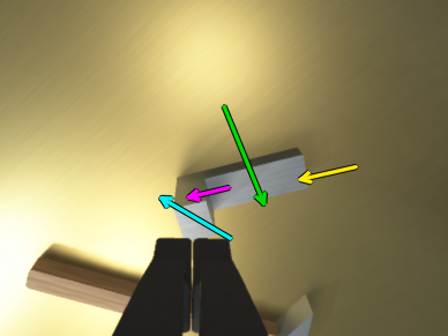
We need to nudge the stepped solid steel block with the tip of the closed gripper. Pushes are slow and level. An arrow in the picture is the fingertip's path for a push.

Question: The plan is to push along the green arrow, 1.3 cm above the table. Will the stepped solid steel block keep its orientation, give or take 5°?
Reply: No.

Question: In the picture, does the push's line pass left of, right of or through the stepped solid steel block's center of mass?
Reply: Right of it

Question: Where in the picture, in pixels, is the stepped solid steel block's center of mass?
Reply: (226, 191)

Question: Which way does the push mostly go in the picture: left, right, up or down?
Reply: down

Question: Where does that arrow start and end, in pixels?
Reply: From (224, 106) to (263, 203)
